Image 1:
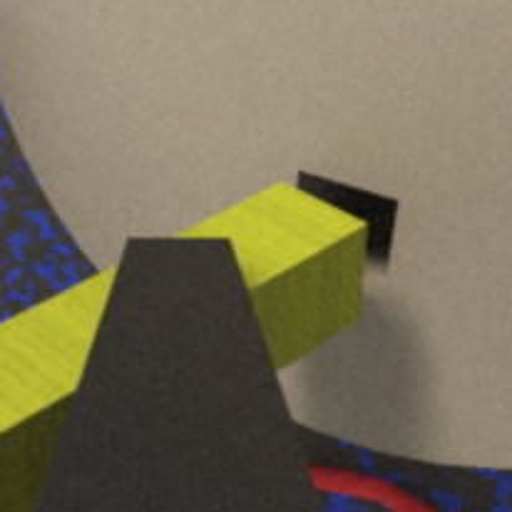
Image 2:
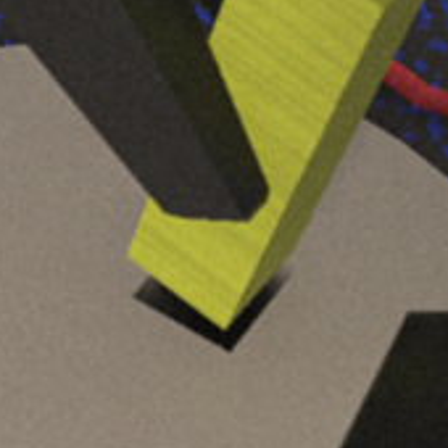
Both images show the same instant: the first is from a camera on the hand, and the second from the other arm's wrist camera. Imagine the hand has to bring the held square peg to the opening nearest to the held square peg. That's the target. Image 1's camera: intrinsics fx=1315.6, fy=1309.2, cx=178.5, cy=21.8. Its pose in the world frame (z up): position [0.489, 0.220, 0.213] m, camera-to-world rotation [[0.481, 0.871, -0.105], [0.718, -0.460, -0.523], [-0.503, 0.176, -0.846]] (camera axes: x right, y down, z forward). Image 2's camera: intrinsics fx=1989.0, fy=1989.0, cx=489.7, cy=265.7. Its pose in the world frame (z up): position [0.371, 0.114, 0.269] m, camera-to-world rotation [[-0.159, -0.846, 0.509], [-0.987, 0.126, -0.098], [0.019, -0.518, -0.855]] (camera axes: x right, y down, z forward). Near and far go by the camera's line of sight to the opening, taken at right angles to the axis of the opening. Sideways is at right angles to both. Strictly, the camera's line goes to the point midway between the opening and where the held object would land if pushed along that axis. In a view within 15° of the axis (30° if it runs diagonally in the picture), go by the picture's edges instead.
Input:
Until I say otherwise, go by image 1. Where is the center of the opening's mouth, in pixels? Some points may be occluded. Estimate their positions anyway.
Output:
x=340, y=234

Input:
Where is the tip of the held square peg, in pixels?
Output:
x=320, y=249

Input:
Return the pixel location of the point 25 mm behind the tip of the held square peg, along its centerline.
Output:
x=191, y=323

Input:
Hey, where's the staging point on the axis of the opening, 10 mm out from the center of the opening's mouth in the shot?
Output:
x=311, y=257

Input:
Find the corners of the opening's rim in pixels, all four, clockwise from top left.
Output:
x=298, y=169, x=398, y=200, x=382, y=300, x=284, y=267

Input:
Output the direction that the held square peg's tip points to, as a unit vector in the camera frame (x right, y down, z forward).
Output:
[0.73, -0.27, 0.63]

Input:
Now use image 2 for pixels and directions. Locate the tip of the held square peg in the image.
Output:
x=211, y=253

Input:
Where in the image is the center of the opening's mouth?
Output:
x=216, y=280

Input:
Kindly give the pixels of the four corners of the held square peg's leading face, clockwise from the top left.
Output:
x=198, y=180, x=292, y=251, x=224, y=329, x=126, y=256

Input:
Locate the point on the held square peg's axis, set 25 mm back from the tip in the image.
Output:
x=258, y=148

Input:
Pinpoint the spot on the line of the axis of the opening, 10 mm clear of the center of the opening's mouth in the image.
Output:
x=208, y=240

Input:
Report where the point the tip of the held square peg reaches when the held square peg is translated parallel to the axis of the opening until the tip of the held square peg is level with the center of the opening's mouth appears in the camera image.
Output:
x=216, y=280

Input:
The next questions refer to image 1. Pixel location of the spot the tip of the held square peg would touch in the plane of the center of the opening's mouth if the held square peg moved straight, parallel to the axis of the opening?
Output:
x=339, y=234

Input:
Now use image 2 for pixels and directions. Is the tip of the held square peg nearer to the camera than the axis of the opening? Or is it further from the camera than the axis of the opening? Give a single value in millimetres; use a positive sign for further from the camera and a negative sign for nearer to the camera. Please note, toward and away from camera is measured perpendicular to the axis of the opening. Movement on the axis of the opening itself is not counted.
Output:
0.0

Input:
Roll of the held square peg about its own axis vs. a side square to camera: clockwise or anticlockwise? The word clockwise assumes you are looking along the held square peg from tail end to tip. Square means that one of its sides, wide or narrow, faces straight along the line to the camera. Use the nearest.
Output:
clockwise

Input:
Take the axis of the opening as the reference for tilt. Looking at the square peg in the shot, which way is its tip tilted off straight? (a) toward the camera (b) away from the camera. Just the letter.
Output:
b

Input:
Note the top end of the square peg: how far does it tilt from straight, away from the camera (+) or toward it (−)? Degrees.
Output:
-4°
